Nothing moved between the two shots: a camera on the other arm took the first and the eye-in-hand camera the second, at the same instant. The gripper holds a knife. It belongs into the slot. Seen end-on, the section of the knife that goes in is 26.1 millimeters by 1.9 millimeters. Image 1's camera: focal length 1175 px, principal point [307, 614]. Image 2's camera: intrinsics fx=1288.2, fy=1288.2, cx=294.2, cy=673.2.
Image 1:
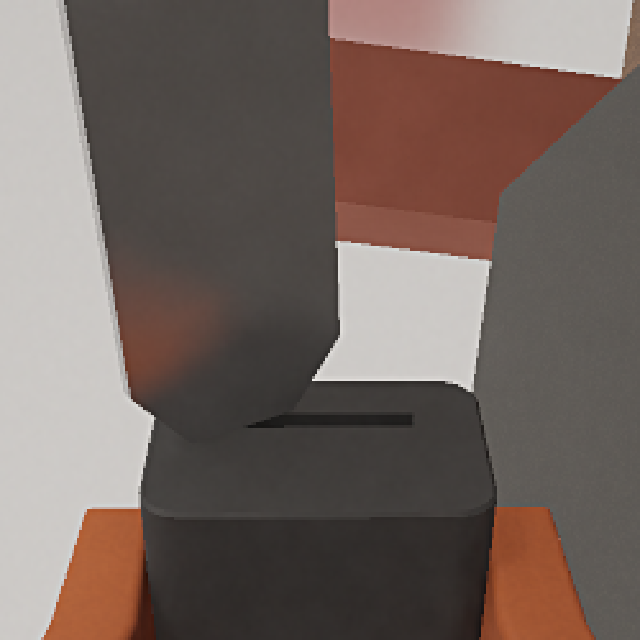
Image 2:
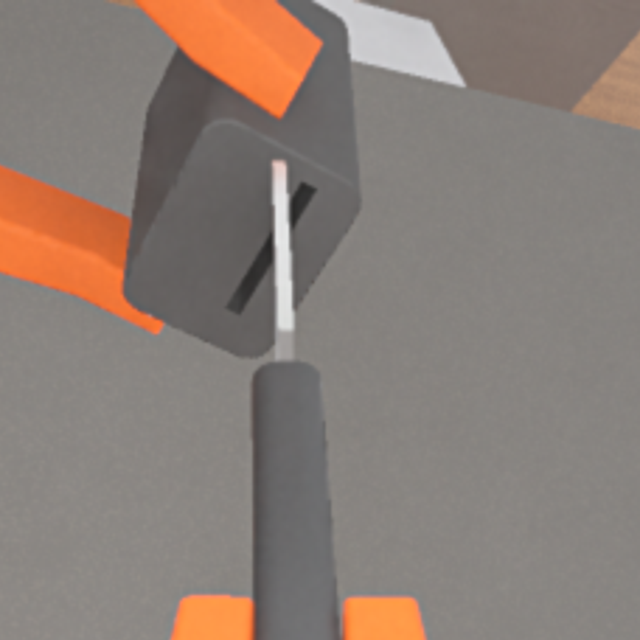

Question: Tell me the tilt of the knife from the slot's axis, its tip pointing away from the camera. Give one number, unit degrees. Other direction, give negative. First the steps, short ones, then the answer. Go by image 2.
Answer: Tip at [278, 216]
50 mm back along its center line: [285, 396]
If it were straight, that would be at [278, 407]
The difference has a component of 11.6 px closer to the camera
At about 5.87 px/mm, that's 11.6 / 5.87 = 2.0 mm
Its back end leans asin(2.0 / 50) = 2° that way, so its tip points farther from the camera
So: 2
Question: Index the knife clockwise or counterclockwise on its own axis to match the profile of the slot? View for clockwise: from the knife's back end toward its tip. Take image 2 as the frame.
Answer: clockwise
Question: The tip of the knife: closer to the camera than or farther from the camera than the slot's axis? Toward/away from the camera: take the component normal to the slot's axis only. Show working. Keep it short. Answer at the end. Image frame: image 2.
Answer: Image 2: tip at [278, 216], slot at [269, 251]
Image 1: tip at [241, 425], slot at [298, 420]
Let g be the gap along the axis, d the offset away from image 2's camera, and s the offset to the right in image 2
s ≈ 1.5 mm
In image 2 it looks -5.4 mm out along the axis: 0.52 g + 0.85 d - 0.01 s = -5.4
In image 1 it looks -0.5 mm out along the axis: 0.86 g + 0.23 d + 0.45 s = -0.5
Solving: g = 0.4 mm, d = -6.6 mm
So: closer
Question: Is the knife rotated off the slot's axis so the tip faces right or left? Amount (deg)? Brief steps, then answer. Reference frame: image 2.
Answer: Tip at [278, 216]
50 mm back along its center line: [285, 396]
If it were straight, that would be at [278, 407]
The difference has a component of 7.3 px right
At about 7.25 px/mm, that's 7.3 / 7.25 = 1.0 mm
Its back end leans asin(1.0 / 50) = 1° that way, so its tip points left
So: 1° left
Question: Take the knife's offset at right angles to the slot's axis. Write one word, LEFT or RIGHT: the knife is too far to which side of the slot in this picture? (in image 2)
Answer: RIGHT
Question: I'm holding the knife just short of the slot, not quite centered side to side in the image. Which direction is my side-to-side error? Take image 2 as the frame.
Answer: Rightward.
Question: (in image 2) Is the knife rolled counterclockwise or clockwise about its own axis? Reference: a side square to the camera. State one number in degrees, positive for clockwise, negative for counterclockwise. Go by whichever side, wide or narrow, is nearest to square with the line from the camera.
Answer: 2
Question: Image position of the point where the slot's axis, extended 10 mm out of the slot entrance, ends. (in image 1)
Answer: [297, 342]
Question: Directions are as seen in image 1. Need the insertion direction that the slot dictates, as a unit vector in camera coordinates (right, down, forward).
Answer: [0.01, 0.77, 0.64]
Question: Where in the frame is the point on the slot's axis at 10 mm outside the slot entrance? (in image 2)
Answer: [269, 284]
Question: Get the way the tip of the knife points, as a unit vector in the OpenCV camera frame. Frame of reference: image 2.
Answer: [-0.03, -0.73, 0.68]
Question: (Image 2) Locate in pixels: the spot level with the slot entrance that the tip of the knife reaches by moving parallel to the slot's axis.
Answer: [278, 215]
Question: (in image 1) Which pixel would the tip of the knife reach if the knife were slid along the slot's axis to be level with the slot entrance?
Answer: [241, 428]
